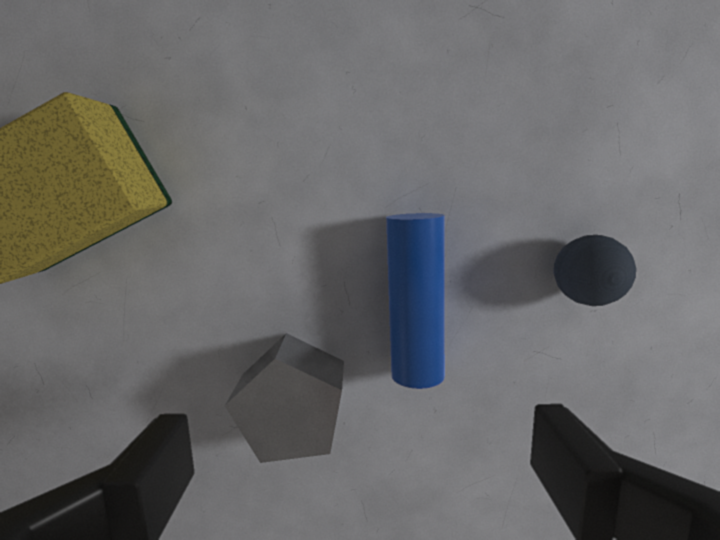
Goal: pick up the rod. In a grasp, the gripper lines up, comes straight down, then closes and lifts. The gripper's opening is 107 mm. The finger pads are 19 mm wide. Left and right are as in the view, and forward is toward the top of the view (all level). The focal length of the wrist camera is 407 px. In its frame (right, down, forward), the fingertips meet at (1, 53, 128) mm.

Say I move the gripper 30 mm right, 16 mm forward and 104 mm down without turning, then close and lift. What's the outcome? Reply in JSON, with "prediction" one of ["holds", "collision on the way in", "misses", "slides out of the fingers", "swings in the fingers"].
{"prediction": "holds"}

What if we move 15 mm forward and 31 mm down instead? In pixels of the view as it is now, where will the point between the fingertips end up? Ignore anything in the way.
(360, 355)

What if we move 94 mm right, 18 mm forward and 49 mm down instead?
(580, 328)

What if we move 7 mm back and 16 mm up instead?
(362, 497)

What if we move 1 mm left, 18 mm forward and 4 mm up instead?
(358, 394)

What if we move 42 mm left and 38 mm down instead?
(257, 380)

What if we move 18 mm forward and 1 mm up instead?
(362, 390)

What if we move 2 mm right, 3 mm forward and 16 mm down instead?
(365, 403)

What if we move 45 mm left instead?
(219, 440)
